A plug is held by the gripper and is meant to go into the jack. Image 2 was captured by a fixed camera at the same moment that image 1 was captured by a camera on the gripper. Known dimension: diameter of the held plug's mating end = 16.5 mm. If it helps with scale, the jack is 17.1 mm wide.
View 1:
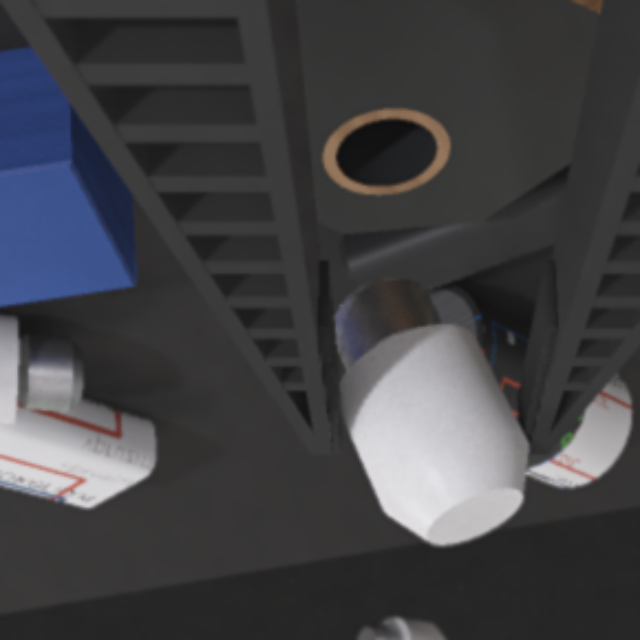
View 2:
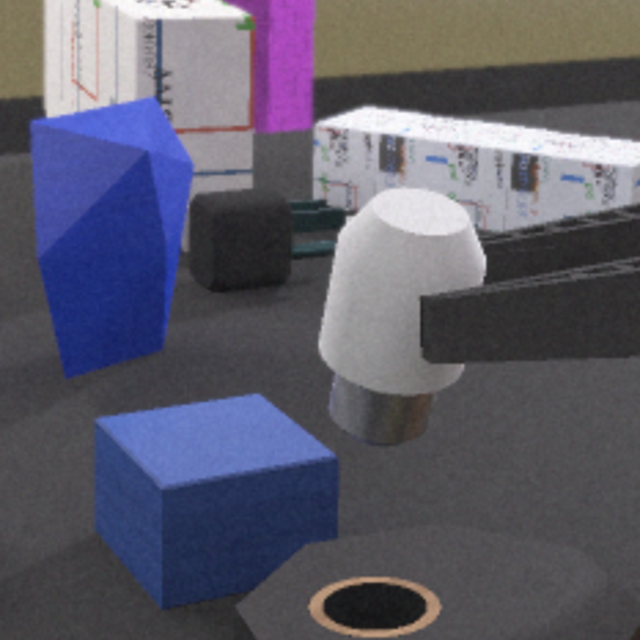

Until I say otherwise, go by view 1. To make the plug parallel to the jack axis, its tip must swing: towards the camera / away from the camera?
towards
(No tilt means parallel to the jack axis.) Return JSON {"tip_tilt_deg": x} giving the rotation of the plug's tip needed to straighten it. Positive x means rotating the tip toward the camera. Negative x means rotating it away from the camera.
{"tip_tilt_deg": 2}
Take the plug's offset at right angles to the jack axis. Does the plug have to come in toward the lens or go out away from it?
out
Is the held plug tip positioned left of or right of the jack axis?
left
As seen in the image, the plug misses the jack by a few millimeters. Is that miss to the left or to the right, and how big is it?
To the left, 5.2 mm
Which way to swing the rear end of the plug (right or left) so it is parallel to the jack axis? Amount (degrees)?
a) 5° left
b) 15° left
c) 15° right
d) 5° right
b
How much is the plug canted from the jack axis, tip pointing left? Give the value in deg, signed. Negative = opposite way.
15
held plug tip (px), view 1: (373, 302)
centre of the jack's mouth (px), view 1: (386, 153)
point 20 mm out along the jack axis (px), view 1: (400, 256)
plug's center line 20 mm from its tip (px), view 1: (422, 406)
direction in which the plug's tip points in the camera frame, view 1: [-0.37, -0.86, 0.35]
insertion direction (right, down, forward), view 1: [-0.12, -0.94, 0.33]
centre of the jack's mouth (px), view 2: (375, 606)
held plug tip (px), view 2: (377, 425)
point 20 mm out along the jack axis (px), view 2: (378, 491)
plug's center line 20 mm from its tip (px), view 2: (398, 321)
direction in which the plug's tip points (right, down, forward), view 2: [-0.21, 0.90, 0.39]
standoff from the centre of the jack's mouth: 29.0 mm
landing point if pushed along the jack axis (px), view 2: (371, 590)
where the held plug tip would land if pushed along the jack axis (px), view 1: (354, 150)
